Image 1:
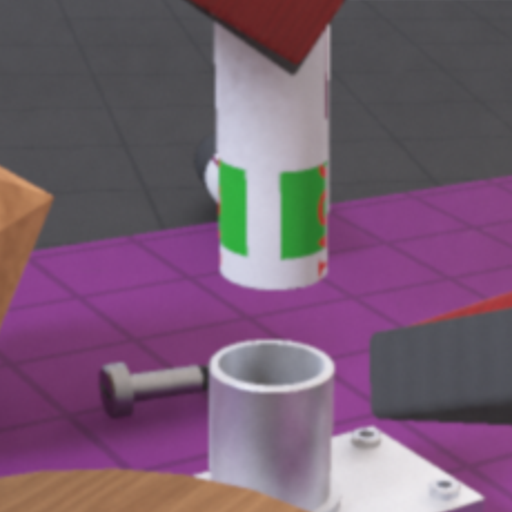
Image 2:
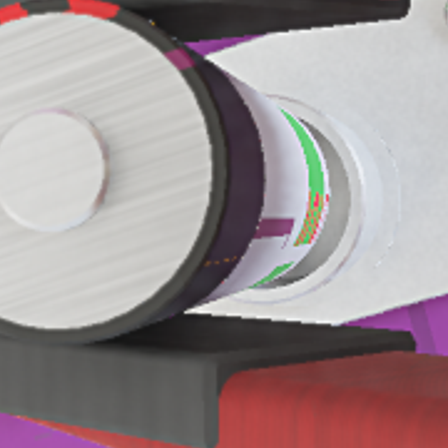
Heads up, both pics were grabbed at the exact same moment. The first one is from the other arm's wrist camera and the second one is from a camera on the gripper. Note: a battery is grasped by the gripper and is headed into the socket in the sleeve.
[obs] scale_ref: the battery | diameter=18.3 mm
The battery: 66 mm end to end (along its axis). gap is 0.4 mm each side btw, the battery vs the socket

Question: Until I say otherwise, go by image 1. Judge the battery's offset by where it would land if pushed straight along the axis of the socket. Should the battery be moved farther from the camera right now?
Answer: Yes
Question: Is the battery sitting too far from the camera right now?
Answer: No
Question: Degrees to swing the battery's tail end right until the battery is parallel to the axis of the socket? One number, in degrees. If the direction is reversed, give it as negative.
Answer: 1
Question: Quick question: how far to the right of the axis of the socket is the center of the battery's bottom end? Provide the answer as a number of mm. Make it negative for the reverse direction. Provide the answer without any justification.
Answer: 0.3
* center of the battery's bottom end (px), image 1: [274, 271]
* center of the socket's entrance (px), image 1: [271, 363]
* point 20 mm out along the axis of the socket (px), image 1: [272, 257]
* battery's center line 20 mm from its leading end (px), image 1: [273, 158]
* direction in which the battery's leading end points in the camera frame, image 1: [-0.05, 0.87, 0.50]
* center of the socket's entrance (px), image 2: [258, 198]
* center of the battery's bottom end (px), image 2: [230, 190]
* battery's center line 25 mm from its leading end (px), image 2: [185, 185]
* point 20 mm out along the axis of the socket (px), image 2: [227, 199]
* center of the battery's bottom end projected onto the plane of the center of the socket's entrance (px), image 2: [258, 191]
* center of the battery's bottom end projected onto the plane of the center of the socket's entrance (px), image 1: [273, 365]
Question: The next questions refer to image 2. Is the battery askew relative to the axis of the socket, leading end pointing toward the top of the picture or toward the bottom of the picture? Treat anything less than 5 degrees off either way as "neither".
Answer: neither
